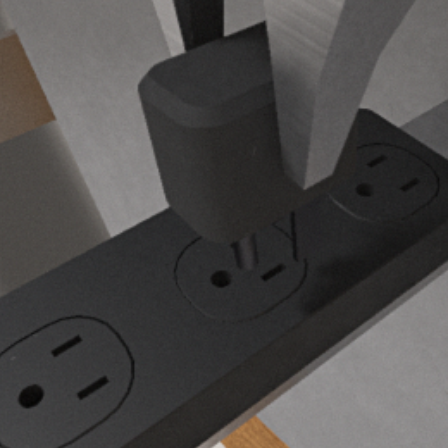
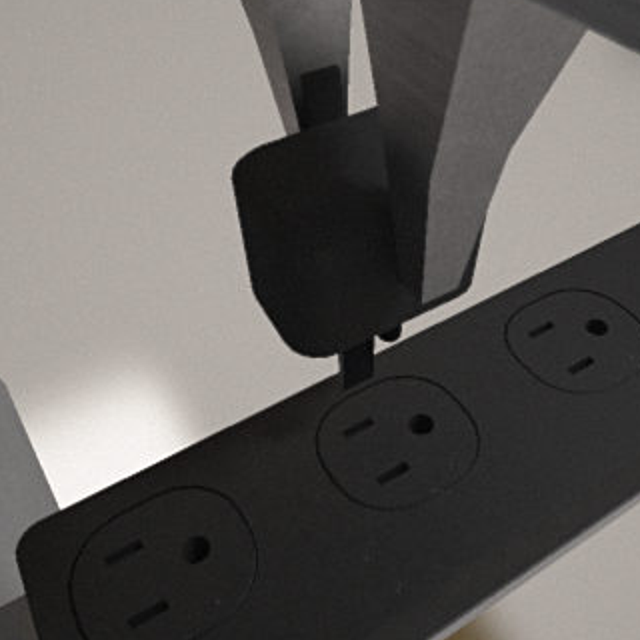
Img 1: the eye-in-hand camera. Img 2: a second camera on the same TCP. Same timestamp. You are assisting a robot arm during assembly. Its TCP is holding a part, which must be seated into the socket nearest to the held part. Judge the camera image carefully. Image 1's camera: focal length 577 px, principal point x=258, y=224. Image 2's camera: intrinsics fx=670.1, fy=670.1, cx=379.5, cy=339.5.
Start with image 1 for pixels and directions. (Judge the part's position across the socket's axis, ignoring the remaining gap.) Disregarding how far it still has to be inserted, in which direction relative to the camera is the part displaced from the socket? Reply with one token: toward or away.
toward

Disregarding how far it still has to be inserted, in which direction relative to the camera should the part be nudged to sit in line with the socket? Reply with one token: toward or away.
away

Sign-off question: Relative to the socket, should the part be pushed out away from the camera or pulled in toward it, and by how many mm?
Out away from the camera, 9 mm

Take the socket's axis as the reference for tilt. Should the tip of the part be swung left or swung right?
It should be swung left.

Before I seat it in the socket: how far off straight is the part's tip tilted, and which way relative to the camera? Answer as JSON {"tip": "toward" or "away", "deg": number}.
{"tip": "toward", "deg": 5.6}

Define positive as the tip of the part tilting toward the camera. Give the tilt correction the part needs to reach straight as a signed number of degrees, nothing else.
-5.6

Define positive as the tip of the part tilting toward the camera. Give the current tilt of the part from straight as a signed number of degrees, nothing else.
5.6

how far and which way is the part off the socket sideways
7 mm right

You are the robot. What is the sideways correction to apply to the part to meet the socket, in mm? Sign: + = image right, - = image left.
-7 mm
